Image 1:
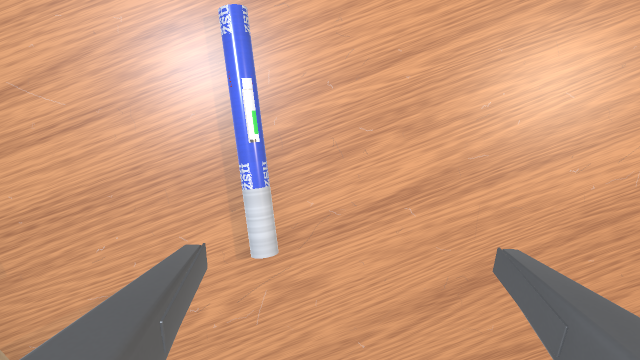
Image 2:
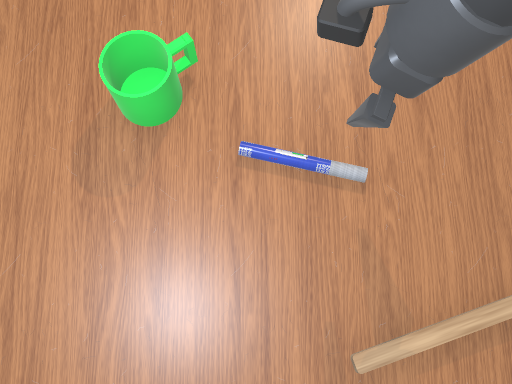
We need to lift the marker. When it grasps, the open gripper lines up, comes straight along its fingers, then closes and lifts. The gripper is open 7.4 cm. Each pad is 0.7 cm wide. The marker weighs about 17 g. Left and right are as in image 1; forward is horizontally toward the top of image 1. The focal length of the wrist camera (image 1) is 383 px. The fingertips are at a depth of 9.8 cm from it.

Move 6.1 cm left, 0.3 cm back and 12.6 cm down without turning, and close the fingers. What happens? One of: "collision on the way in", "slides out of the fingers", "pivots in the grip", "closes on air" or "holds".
holds
